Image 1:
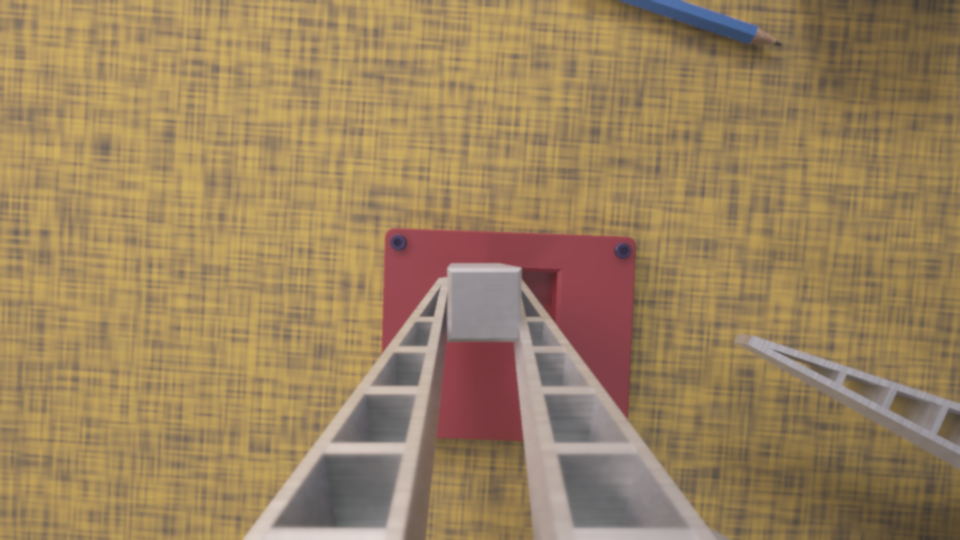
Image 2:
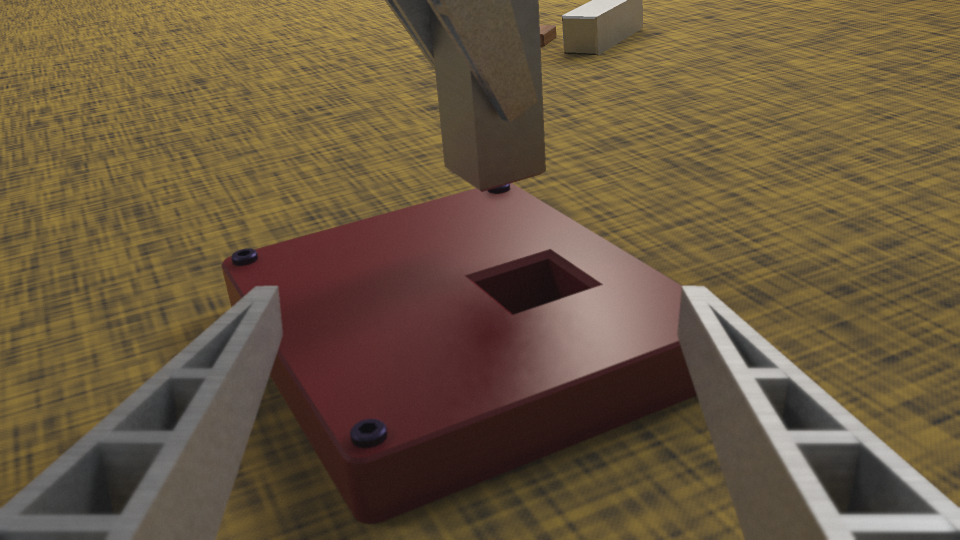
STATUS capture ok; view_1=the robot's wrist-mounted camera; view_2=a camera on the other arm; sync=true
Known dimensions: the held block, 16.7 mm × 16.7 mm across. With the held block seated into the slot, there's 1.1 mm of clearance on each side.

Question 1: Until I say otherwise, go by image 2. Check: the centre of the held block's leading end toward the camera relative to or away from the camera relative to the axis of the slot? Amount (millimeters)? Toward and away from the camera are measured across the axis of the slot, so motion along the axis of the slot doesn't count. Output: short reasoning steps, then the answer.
Tip at (494, 172), slot at (532, 280)
Gap along the axis ≈ 17.4 mm
Pushed straight in, it lands at (501, 242)
Its miss has a component of 40.5 px away from the camera
Scale that way ≈ 1.96 px/mm
Offset = 40.5 / 1.96 = 20.7 mm
Answer: Away, 20.7 mm

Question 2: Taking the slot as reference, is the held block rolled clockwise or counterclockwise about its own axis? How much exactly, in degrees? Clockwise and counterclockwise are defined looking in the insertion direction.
Counterclockwise, 2°

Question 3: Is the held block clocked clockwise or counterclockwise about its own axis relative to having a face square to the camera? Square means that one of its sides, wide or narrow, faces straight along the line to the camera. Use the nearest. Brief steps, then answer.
Across its tip, its midline runs from (465, 180) to (523, 164)
Square to the camera, that would run from (461, 174) to (527, 170)
So it's rolled about 28° counterclockwise
Answer: Counterclockwise
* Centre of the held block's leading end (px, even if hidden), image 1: (475, 288)
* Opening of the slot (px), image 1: (532, 296)
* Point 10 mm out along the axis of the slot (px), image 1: (535, 299)
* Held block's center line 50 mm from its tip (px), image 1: (484, 304)
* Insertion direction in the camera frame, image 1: [0.00, -0.03, 1.00]
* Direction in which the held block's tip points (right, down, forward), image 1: [-0.05, -0.03, 1.00]
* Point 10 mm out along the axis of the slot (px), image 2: (528, 237)
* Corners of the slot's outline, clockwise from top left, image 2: (473, 276), (548, 252), (593, 283), (514, 310)
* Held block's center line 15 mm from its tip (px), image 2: (490, 109)
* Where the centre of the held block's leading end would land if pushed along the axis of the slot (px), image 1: (476, 285)

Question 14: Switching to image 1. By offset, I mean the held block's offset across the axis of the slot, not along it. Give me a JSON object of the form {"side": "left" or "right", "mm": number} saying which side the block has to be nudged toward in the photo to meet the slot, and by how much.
{"side": "right", "mm": 21.1}

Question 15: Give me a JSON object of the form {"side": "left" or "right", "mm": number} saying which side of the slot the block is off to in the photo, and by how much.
{"side": "left", "mm": 21.1}
